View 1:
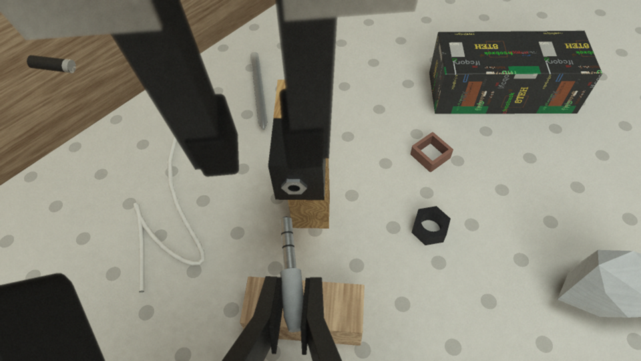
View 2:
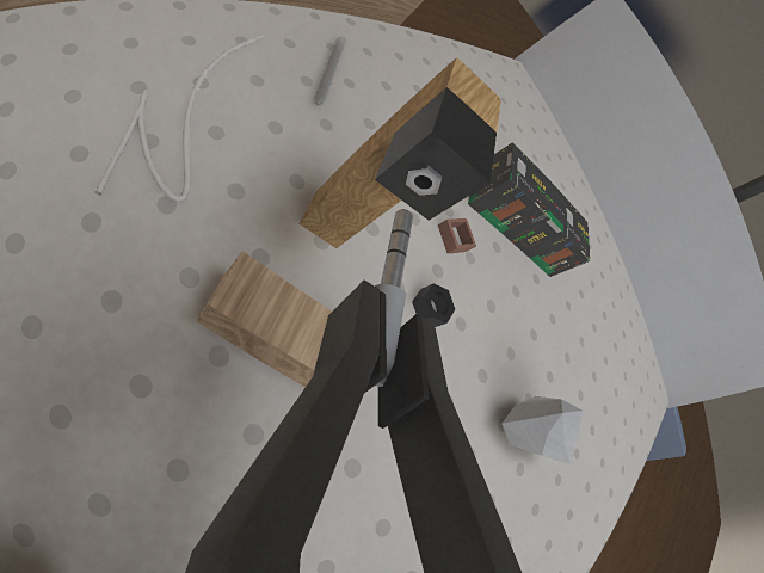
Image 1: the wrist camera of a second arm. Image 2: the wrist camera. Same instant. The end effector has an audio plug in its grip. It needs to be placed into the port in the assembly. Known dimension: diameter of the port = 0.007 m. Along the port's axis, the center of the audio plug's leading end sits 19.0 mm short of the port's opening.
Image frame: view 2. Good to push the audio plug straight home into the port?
Not yet. Swing the audio plug's back end 6° left and 7° toward the camera, pivoting on its tip. Shift the audio plug 3 mm right and 1 mm away from the camera. Then guide it straight in.
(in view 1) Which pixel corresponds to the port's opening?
(294, 188)
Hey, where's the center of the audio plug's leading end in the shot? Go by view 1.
(285, 218)
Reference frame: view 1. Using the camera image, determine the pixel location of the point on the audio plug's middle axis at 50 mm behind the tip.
(294, 311)
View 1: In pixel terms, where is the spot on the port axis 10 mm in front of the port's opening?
(292, 203)
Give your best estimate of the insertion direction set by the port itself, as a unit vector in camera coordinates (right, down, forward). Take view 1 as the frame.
[0.03, -0.84, 0.54]
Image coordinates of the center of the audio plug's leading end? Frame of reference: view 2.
(404, 212)
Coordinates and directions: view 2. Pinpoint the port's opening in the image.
(423, 182)
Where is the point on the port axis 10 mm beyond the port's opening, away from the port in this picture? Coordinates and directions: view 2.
(417, 200)
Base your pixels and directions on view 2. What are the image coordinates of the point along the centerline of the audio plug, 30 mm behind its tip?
(389, 291)
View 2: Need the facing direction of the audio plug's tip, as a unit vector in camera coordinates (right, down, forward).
[0.18, -0.89, 0.41]
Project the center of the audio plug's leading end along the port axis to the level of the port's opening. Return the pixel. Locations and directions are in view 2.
(416, 177)
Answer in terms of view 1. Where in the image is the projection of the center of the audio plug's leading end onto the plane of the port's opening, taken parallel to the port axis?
(288, 188)
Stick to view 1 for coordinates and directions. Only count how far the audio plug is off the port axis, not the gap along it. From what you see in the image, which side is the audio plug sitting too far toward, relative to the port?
The left
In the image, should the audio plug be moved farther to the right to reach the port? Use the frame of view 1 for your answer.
Yes
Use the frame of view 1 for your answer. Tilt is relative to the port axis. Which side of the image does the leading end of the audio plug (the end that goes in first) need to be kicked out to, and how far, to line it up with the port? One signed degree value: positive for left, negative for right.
-9°
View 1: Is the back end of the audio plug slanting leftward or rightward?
It slants rightward.
